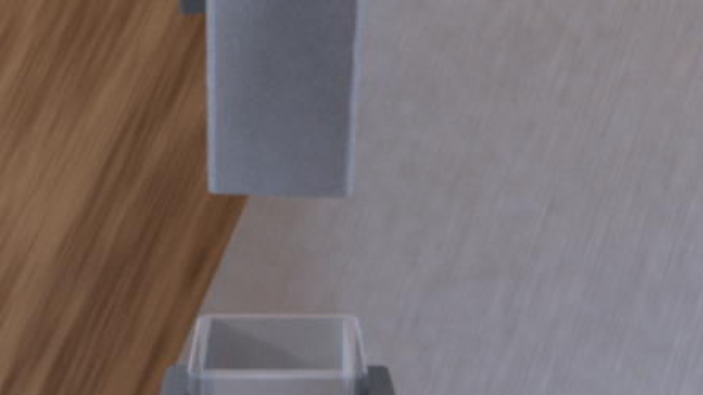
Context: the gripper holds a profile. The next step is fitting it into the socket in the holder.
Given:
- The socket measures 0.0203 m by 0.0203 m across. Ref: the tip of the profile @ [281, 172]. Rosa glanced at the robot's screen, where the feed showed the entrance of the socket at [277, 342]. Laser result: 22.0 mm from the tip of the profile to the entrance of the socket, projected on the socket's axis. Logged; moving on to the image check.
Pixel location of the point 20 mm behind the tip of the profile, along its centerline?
[285, 28]
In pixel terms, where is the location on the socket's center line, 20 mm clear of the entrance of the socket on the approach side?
[277, 205]
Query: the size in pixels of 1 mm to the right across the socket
6.9
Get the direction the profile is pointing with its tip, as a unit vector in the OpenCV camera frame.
[-0.03, 0.85, 0.53]
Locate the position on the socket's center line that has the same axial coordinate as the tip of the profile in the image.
[277, 191]
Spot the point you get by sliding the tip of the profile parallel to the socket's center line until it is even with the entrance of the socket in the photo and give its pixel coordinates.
[281, 315]
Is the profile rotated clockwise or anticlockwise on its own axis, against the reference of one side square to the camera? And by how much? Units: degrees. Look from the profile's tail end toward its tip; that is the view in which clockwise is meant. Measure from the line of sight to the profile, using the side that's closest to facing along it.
Clockwise, 1 degree
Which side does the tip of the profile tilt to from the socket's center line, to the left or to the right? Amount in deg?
Left, 1 degree
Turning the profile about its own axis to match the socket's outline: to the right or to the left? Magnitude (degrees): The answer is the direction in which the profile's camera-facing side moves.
Right, 2 degrees
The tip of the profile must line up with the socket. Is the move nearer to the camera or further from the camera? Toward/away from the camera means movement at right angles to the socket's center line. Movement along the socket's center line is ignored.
Nearer
